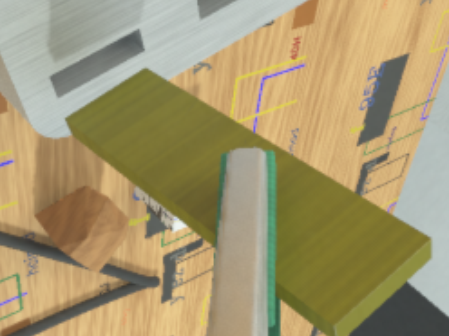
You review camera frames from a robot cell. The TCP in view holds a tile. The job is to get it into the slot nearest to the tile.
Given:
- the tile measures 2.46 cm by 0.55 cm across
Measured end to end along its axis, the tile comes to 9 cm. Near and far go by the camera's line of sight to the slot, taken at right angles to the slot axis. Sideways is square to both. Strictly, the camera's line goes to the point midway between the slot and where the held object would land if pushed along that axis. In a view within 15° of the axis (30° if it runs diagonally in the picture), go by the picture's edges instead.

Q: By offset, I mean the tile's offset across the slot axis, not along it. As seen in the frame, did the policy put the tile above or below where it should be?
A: Below
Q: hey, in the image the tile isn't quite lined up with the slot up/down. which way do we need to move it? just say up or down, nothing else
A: up
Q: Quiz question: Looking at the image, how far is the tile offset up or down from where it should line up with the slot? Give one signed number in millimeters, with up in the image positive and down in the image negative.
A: -5.2 mm
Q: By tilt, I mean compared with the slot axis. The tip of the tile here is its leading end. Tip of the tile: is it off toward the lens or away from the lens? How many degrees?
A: Away from the lens, 7°
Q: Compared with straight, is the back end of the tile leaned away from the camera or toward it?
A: Toward the camera
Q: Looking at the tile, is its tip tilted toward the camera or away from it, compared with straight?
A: away
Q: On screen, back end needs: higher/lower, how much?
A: Lower, 6°
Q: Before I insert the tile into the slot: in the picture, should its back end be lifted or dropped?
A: Dropped
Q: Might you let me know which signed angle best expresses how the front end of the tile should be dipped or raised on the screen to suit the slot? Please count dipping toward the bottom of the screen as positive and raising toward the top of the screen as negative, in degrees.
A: -6°
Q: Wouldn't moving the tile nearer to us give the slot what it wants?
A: Yes
